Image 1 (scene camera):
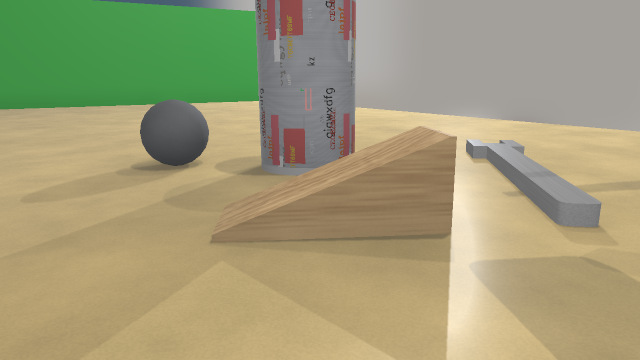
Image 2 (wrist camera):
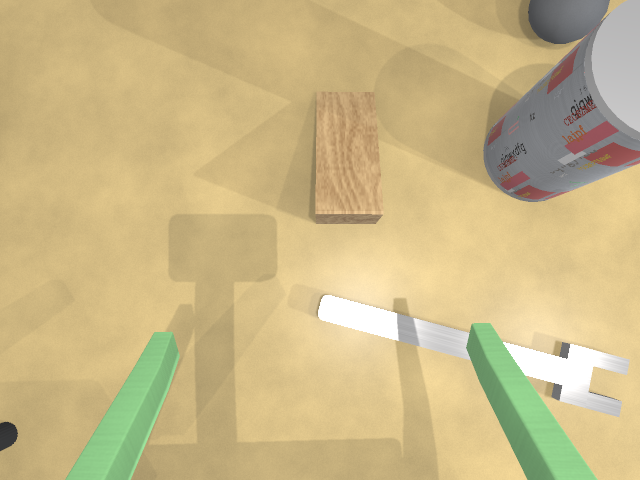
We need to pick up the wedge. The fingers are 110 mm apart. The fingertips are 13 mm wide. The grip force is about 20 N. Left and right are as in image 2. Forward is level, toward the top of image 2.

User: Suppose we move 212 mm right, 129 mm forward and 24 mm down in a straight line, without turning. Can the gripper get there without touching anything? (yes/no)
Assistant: no
